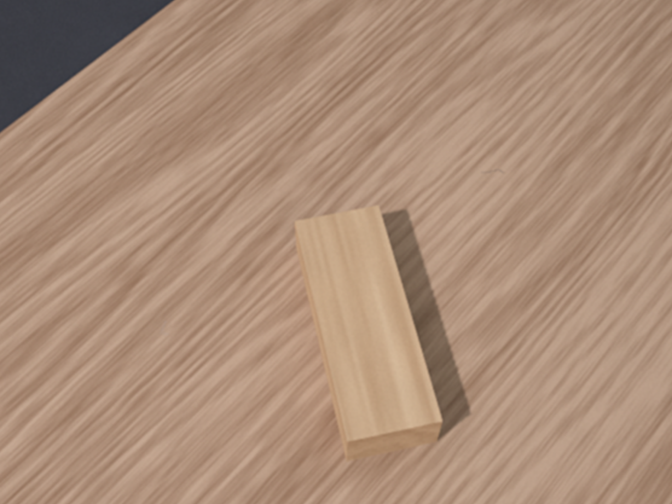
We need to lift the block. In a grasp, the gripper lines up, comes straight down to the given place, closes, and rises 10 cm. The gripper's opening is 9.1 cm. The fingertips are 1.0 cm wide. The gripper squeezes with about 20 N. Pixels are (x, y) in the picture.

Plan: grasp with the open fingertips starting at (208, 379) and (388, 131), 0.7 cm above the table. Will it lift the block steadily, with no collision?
No.
